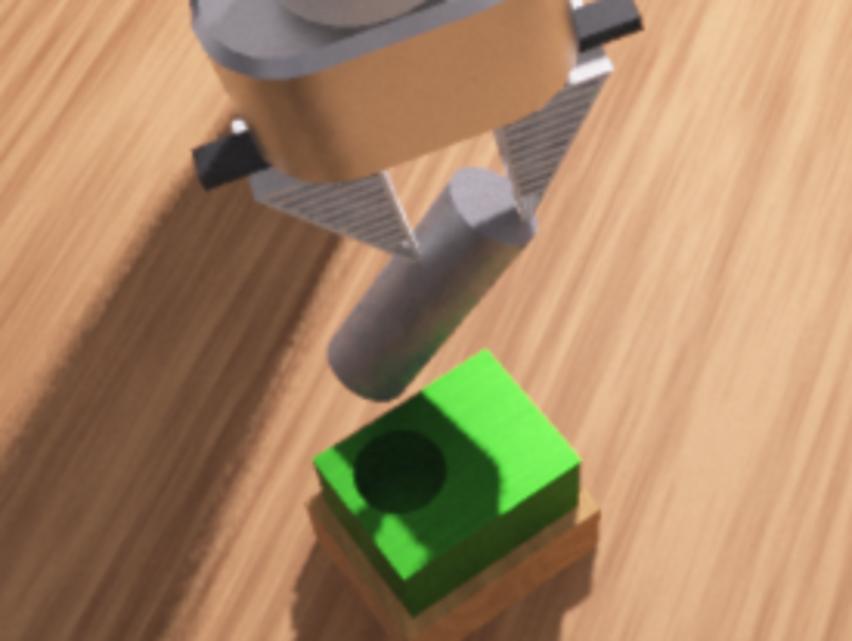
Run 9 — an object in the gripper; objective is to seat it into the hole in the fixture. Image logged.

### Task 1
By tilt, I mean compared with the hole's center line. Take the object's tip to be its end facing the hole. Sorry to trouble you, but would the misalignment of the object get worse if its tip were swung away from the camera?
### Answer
No

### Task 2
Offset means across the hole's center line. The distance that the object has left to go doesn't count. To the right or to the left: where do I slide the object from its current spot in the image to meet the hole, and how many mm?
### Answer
To the right, 4 mm

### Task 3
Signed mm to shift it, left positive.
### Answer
-4 mm

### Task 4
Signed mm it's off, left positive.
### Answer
4 mm

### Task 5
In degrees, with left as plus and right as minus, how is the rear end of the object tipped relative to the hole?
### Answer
-34°

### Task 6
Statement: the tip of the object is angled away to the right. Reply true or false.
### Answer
false

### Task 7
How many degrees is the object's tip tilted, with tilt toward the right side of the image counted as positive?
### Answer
-34°

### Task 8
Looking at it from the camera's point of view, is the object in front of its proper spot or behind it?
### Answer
behind

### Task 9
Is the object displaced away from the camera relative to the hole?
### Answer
Yes

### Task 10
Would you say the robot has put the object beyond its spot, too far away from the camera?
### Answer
Yes
